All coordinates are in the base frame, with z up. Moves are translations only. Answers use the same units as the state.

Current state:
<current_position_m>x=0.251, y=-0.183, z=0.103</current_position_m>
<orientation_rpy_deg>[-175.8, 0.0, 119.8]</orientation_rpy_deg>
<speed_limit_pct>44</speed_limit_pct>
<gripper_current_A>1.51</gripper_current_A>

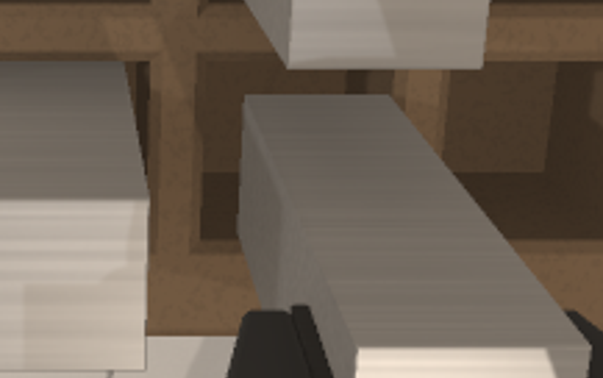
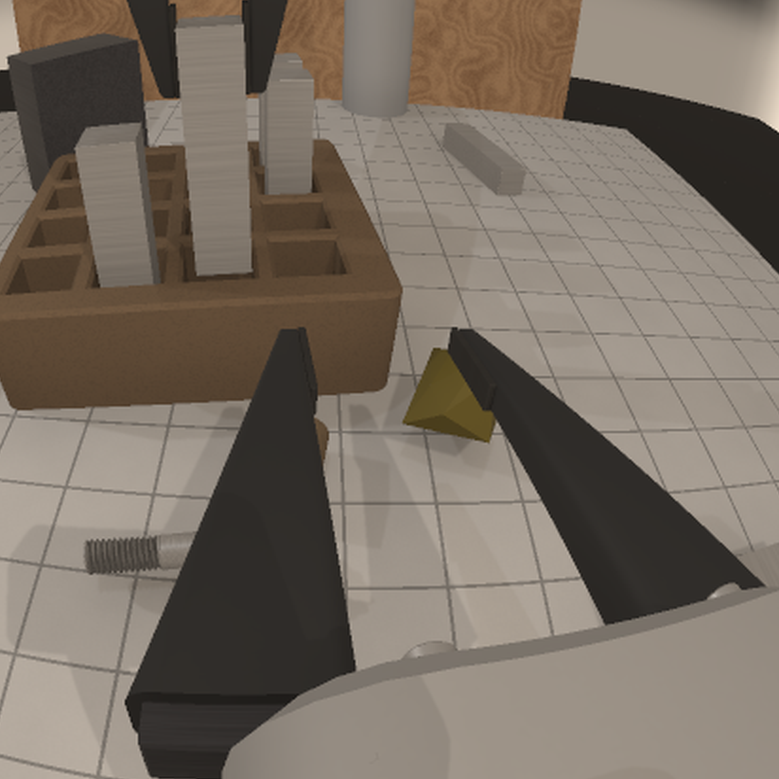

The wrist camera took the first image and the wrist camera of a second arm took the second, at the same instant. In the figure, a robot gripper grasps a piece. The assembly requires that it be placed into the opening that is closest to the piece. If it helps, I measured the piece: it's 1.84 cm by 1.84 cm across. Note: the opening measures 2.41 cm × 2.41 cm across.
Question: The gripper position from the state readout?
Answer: x=0.251, y=-0.183, z=0.103

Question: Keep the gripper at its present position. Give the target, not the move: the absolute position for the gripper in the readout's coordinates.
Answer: x=0.251, y=-0.183, z=0.103
